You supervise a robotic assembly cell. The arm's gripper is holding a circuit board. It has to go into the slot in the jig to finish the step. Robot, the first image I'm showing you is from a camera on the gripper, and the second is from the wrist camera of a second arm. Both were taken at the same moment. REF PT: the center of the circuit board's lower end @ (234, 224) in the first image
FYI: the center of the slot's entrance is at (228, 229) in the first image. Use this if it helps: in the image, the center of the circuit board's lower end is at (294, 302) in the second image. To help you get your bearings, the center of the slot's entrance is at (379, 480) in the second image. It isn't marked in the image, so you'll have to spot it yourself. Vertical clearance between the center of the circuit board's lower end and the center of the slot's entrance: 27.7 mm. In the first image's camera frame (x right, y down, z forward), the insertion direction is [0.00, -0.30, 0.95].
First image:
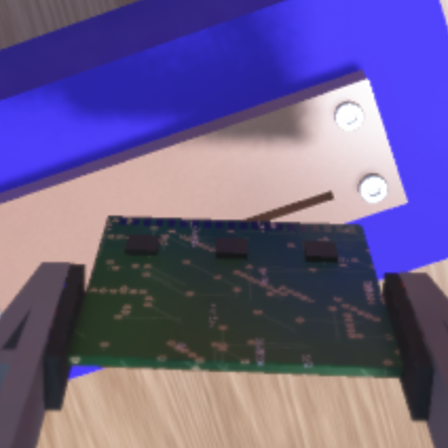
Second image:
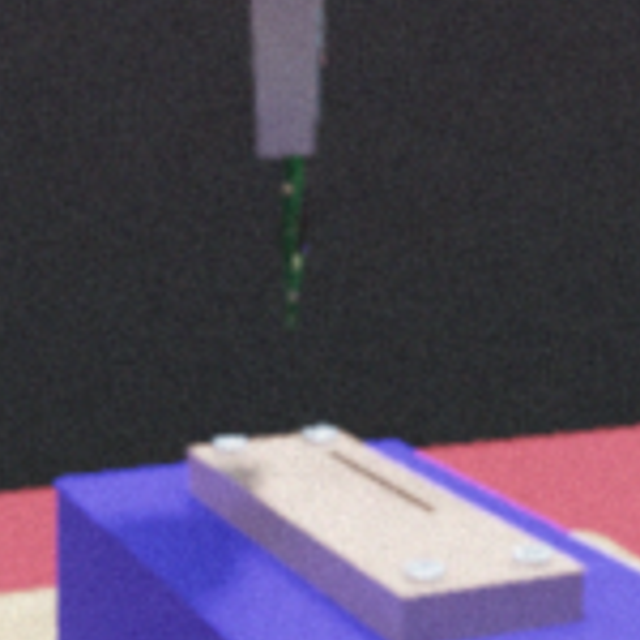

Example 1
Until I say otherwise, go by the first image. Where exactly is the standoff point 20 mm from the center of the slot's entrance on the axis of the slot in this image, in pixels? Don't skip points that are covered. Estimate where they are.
(230, 273)
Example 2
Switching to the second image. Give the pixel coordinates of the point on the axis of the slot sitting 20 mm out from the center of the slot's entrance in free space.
(378, 350)
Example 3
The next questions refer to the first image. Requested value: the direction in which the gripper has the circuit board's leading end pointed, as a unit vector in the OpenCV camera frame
[0.03, -0.30, 0.95]
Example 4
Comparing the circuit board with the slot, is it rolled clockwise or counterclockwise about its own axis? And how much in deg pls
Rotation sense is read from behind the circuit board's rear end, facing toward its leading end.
21° clockwise
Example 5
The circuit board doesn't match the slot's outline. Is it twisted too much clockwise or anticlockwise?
clockwise
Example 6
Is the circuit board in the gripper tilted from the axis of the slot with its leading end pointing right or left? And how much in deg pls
1° right
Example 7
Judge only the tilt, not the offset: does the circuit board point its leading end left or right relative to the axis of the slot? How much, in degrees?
1° right
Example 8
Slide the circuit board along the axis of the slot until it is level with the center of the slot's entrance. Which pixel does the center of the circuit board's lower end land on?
(230, 167)
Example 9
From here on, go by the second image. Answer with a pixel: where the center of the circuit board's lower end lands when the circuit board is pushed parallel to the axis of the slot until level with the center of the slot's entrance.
(295, 482)
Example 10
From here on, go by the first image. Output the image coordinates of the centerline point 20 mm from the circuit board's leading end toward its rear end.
(234, 275)
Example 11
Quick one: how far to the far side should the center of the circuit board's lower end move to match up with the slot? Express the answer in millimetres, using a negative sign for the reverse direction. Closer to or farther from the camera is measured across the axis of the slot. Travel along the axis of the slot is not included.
+12.9
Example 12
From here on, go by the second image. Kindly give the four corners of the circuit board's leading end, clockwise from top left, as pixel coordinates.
(293, 278), (303, 278), (296, 329), (285, 330)
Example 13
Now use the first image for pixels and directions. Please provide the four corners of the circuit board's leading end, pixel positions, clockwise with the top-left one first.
(109, 215), (360, 224), (359, 232), (109, 223)
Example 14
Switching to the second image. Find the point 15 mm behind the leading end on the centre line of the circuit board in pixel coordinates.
(293, 205)
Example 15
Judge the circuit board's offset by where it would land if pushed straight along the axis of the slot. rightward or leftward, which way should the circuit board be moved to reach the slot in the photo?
rightward
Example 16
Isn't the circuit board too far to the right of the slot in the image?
No
